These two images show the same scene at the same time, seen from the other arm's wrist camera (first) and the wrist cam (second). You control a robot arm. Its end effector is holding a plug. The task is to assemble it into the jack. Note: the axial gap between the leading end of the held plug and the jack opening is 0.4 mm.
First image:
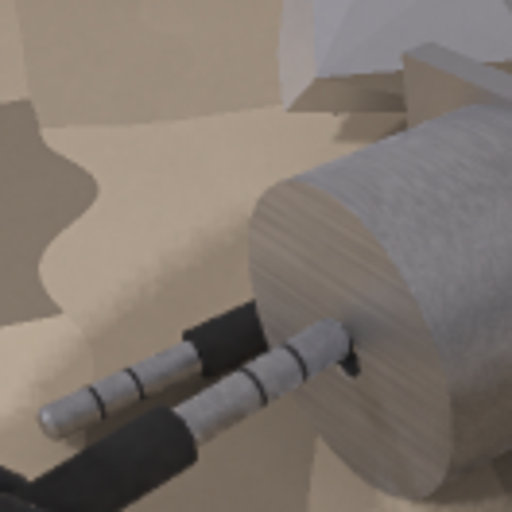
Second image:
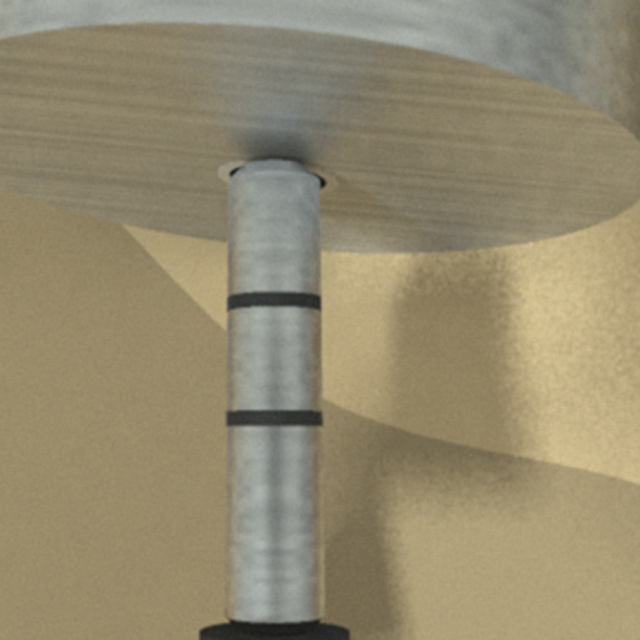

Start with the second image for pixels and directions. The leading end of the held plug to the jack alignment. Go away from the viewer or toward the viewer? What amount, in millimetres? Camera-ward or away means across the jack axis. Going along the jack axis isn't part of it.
Away, 3.9 mm
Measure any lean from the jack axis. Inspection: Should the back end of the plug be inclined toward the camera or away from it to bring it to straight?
The back end should be inclined 2.3° toward the camera.
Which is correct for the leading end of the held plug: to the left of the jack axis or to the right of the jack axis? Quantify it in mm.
Left, 0.3 mm
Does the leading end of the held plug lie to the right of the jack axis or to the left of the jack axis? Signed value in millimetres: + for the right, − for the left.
-0.3
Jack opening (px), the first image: (345, 355)
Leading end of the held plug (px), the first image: (339, 334)
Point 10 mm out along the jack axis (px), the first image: (290, 383)
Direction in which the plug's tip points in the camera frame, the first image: [0.71, -0.48, 0.51]
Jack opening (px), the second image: (277, 178)
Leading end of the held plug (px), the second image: (274, 168)
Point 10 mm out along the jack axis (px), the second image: (264, 314)
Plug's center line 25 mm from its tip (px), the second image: (274, 547)
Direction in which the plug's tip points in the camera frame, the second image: [0.00, -0.97, 0.25]
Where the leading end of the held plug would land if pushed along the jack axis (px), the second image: (274, 162)
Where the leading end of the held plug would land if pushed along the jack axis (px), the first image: (342, 333)
